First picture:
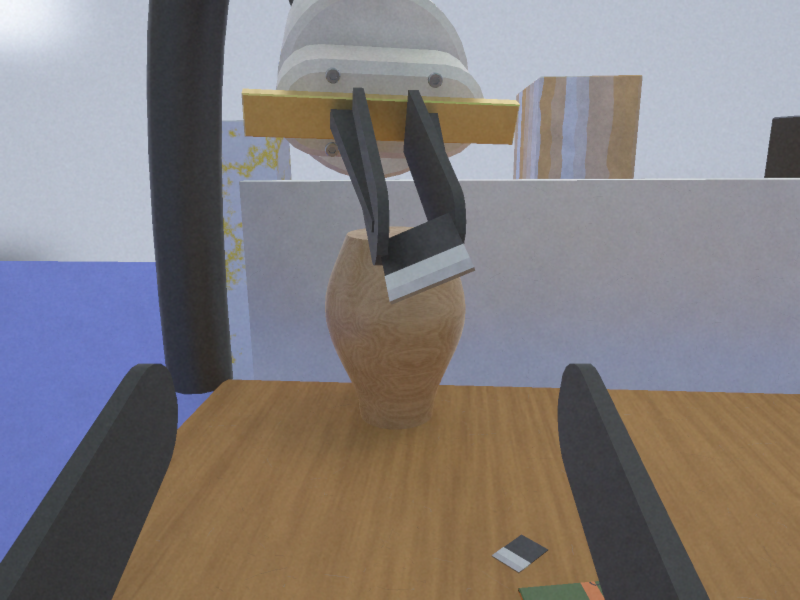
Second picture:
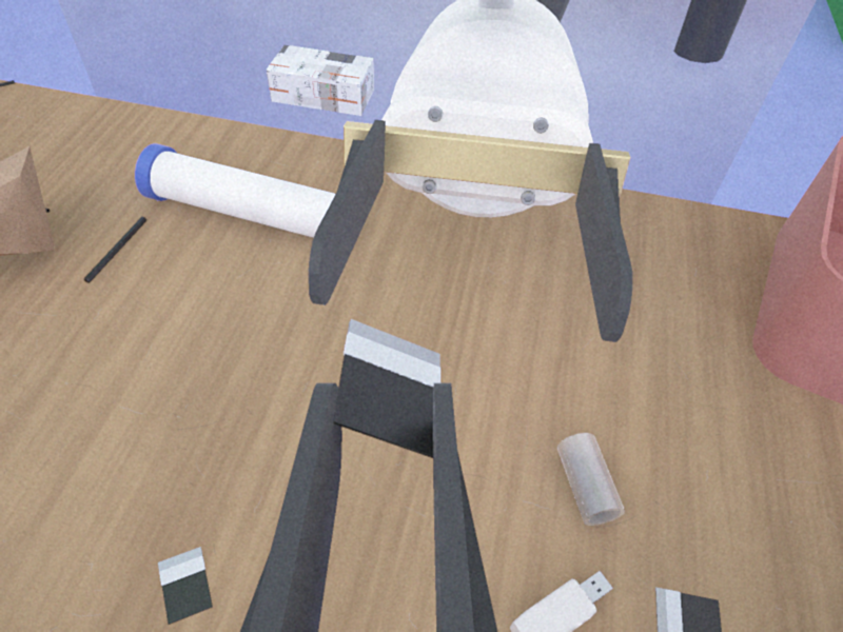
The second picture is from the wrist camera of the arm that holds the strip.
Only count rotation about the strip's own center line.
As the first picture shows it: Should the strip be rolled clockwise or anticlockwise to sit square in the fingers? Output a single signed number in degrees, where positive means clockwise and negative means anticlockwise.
26
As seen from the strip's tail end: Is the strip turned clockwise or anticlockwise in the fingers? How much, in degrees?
26° clockwise
